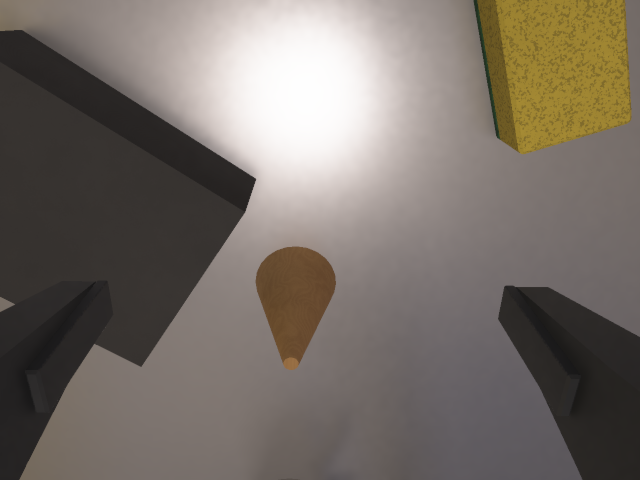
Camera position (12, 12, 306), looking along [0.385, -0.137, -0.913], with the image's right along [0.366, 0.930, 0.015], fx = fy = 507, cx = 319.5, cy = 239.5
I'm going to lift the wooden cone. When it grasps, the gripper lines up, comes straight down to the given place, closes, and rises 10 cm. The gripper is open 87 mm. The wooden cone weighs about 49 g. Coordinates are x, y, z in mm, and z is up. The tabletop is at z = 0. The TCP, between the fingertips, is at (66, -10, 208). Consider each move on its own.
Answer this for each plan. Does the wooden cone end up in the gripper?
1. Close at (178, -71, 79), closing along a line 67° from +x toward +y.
No
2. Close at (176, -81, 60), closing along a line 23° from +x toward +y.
No
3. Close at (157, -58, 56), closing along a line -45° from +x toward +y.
Yes
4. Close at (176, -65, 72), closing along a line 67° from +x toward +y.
No
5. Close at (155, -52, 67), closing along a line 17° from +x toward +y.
No
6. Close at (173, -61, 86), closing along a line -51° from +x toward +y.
No
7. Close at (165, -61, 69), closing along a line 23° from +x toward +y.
Yes
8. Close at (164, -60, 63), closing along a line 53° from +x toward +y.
Yes
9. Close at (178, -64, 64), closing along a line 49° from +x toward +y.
No
